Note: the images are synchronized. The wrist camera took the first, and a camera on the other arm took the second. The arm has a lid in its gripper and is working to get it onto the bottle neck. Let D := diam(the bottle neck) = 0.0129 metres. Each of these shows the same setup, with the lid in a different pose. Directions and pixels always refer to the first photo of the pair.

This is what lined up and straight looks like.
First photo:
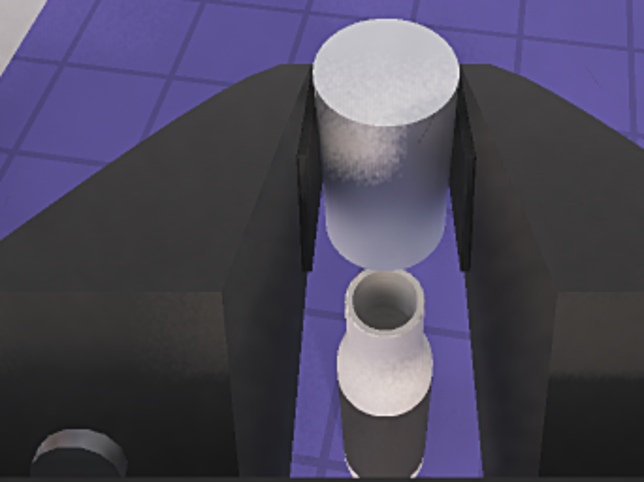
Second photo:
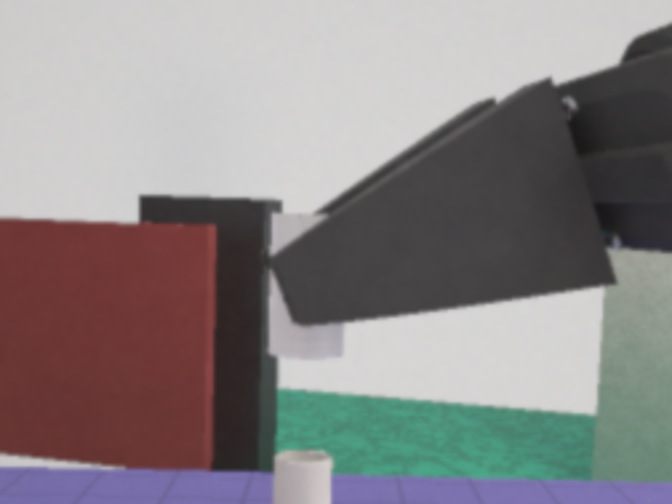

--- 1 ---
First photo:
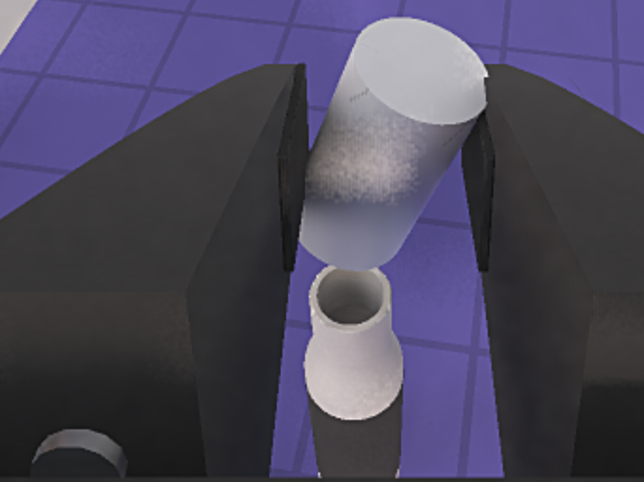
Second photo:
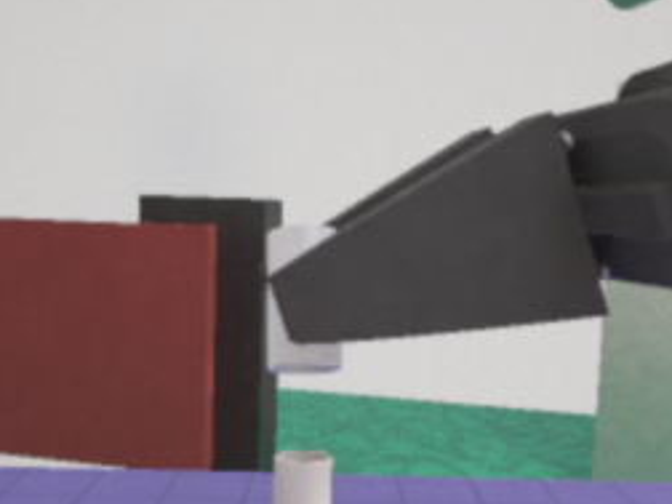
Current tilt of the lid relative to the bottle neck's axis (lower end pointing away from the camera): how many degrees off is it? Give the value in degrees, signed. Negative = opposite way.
1.3
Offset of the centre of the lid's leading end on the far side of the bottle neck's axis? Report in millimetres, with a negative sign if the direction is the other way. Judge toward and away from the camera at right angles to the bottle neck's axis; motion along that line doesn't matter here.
0
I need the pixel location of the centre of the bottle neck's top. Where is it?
(350, 294)

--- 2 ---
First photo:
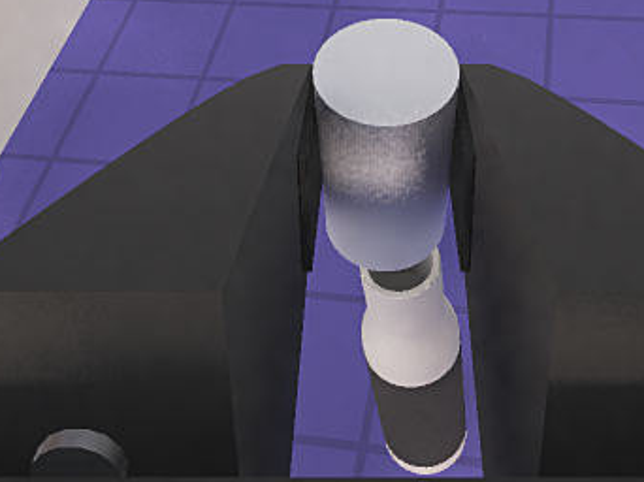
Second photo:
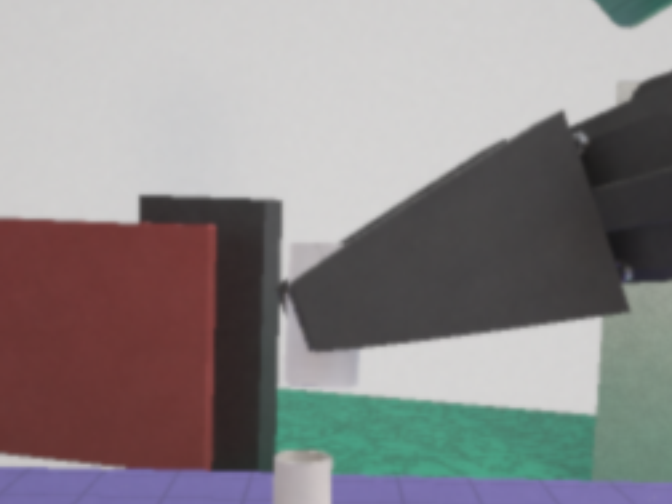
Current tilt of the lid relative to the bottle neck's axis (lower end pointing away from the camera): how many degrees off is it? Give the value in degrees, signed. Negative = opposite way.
2.1
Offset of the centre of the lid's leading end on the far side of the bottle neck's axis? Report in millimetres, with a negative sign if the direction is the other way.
-3
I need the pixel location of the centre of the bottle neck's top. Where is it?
(399, 261)

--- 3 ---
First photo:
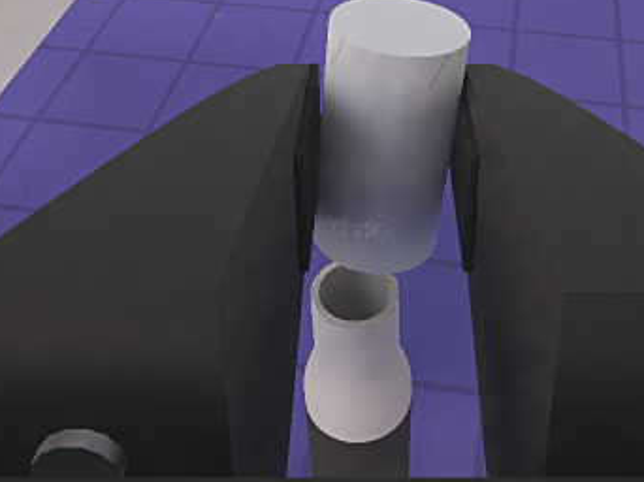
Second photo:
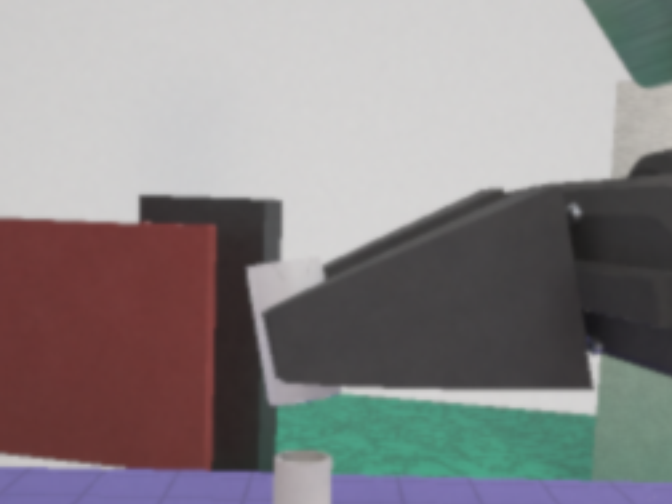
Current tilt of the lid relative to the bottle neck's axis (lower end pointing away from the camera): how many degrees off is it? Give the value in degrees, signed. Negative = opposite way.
-10.1
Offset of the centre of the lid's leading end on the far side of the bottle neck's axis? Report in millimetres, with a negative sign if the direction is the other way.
-1
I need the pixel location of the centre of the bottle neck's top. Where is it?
(355, 290)

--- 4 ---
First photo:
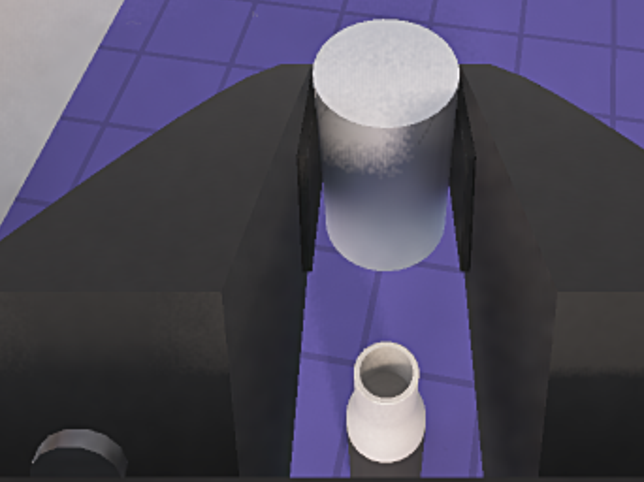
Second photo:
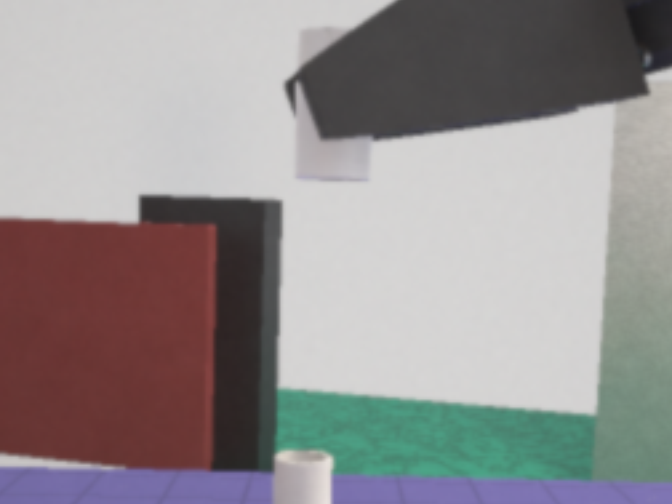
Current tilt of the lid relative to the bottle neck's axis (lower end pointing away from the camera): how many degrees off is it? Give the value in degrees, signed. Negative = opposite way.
0.0
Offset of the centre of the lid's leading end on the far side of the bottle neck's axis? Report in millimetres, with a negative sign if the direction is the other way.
-5
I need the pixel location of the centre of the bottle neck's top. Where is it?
(386, 371)

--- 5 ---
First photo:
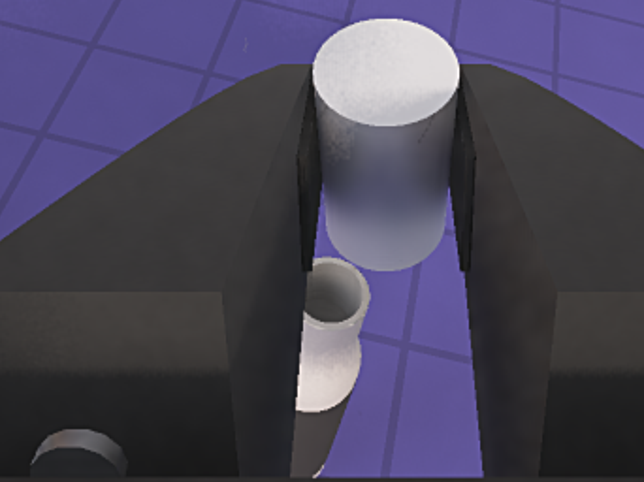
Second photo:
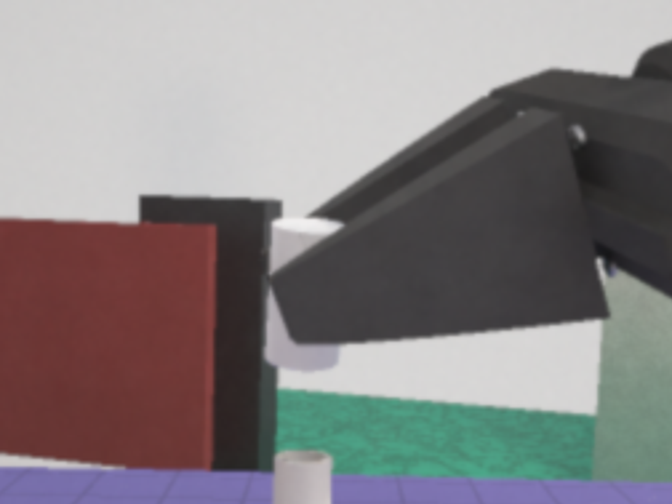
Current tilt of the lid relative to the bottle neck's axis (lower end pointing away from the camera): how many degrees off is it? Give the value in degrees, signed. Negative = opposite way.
2.9
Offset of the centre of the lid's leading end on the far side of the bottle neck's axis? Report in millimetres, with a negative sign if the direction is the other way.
1
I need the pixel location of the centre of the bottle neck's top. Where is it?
(329, 292)
